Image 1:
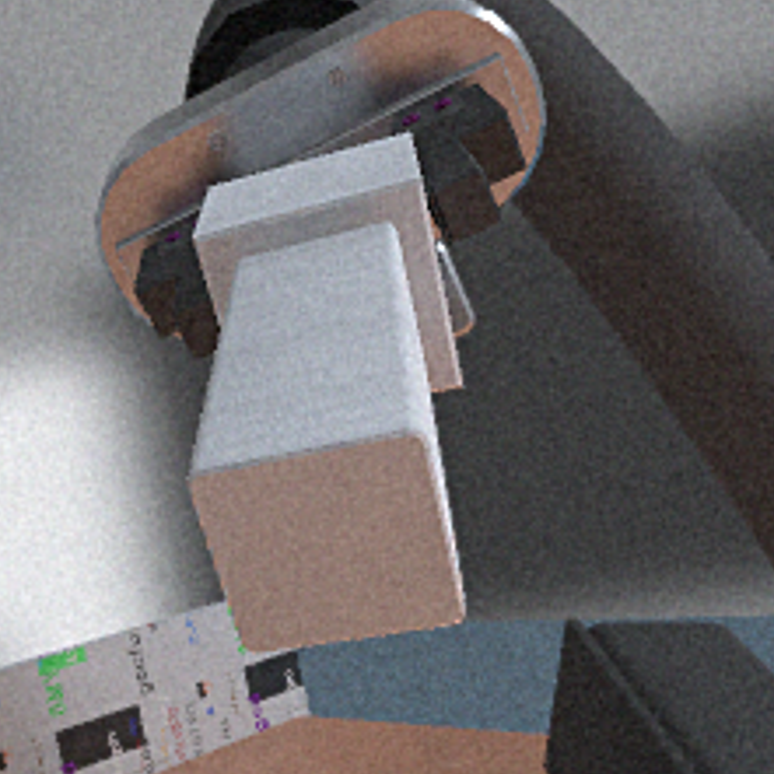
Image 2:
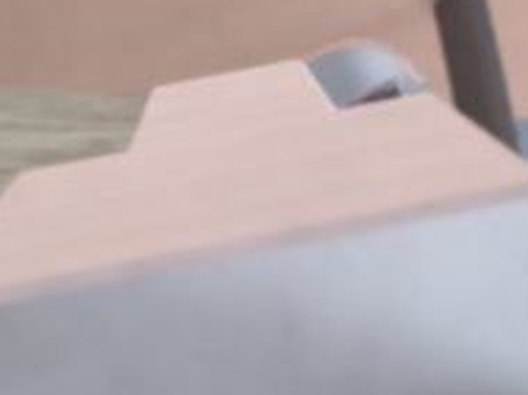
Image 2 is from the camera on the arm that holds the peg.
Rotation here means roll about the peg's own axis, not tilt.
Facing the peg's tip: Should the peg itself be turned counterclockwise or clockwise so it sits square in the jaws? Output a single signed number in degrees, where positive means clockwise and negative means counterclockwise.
-10
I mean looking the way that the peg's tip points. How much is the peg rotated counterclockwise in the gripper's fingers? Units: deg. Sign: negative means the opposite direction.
+10
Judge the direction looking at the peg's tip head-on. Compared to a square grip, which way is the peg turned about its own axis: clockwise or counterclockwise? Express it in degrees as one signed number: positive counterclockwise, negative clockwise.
-10
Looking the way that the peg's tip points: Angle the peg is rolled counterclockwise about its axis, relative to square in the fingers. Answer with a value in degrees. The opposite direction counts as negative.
+10
